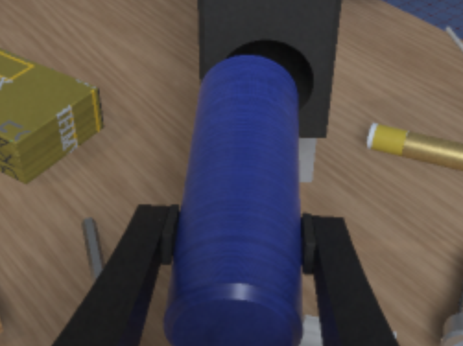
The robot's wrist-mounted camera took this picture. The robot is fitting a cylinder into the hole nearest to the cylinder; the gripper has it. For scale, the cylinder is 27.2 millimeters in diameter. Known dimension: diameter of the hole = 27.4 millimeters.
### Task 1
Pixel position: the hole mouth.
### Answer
(265, 82)
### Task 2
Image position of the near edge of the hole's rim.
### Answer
(268, 39)
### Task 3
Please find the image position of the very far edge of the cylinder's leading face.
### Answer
(246, 128)
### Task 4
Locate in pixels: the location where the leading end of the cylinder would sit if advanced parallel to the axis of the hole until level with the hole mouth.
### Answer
(249, 79)
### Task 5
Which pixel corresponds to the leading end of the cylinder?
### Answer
(248, 94)
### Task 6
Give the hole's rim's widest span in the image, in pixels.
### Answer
96 px
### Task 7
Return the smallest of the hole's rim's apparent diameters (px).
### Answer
82 px
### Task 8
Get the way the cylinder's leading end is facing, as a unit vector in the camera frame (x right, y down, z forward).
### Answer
[0.07, -0.67, 0.74]
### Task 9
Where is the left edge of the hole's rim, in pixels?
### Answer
(217, 80)
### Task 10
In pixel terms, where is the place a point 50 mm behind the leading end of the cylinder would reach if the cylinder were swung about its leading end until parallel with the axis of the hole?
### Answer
(240, 216)
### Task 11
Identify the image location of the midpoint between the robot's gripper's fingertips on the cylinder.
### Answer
(239, 222)
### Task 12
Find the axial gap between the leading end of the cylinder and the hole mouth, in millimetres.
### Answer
7.9 mm
